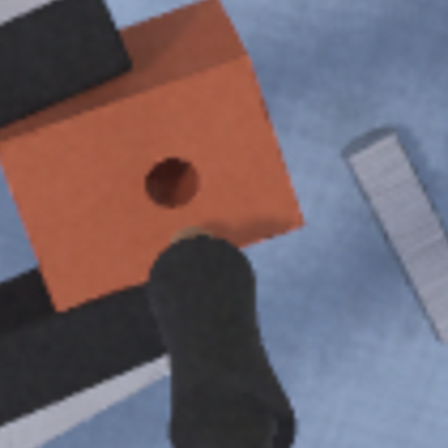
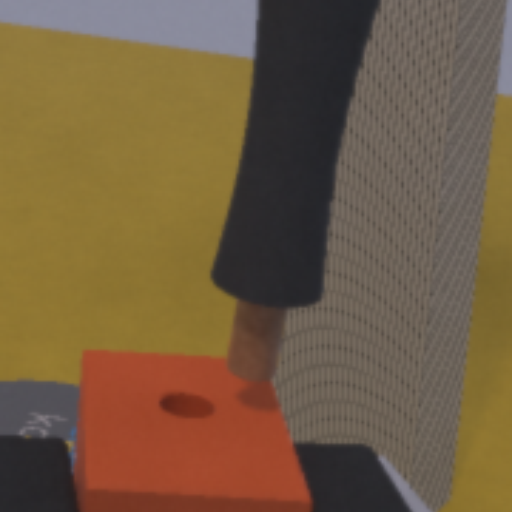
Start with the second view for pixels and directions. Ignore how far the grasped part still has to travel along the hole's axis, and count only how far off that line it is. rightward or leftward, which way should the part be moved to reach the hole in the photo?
leftward
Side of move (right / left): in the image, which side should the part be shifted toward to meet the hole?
Left
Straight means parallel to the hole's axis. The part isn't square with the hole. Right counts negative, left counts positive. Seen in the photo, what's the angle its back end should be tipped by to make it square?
3°
